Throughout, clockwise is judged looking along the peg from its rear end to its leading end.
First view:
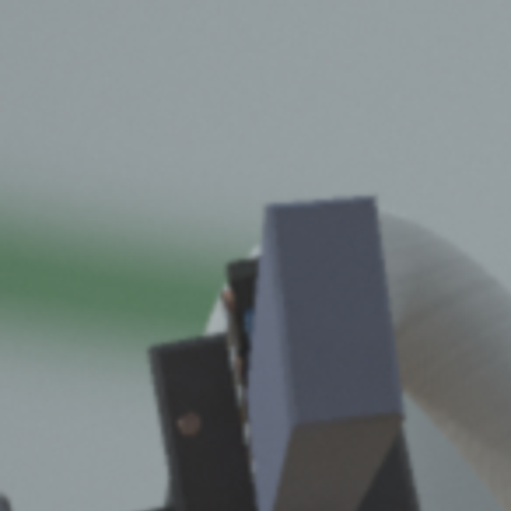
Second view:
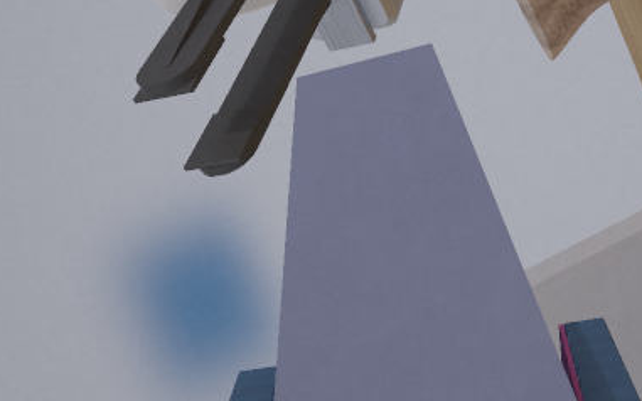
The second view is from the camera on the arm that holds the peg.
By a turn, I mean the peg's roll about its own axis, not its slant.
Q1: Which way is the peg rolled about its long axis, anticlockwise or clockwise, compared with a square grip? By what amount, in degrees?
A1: anticlockwise, 5°
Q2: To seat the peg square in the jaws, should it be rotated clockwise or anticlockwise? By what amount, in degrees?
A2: clockwise, 5°
